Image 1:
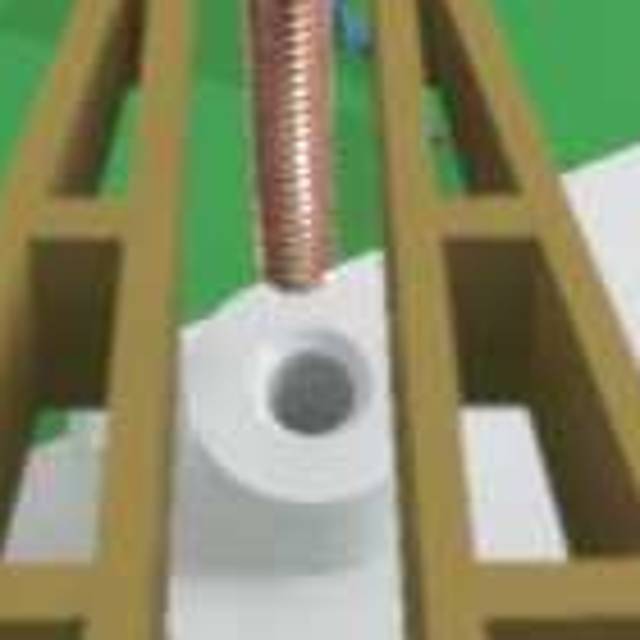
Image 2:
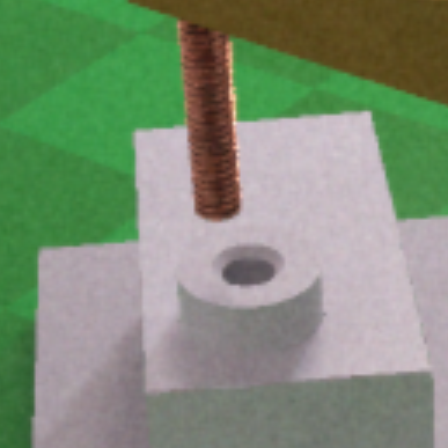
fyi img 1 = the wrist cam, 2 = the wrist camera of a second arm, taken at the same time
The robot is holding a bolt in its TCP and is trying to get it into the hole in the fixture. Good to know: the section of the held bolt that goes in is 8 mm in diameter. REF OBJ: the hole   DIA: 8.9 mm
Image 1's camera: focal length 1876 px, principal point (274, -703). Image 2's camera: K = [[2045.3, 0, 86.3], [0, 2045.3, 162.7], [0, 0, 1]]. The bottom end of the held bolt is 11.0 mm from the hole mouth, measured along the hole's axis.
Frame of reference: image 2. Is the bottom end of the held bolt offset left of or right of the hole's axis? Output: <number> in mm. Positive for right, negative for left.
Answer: -4

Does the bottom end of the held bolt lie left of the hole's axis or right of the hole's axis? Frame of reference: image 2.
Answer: left

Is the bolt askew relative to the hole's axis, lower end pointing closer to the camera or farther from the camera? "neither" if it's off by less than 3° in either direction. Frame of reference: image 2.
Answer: neither
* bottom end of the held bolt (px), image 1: (296, 262)
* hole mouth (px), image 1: (310, 381)
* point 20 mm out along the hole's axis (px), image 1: (311, 229)
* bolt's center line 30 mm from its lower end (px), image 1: (287, 21)
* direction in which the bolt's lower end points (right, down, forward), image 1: [0.03, 0.92, 0.38]
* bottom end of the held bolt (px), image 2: (218, 209)
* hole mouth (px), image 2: (248, 264)
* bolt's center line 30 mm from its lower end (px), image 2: (205, 49)
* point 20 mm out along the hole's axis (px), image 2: (241, 161)
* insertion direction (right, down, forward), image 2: [0.09, 0.85, 0.52]
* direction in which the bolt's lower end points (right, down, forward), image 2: [0.10, 0.84, 0.54]
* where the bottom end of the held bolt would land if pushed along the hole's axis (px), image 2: (222, 265)
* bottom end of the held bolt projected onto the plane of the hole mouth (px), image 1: (296, 343)

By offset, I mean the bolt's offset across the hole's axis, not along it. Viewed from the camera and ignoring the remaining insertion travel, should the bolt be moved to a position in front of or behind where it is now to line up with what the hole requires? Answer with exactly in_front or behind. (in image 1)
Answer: in_front

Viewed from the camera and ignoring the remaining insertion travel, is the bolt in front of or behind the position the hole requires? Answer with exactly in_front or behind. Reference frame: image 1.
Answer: behind

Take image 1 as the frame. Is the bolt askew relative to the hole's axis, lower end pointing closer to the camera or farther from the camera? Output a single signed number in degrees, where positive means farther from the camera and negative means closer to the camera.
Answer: 0.3
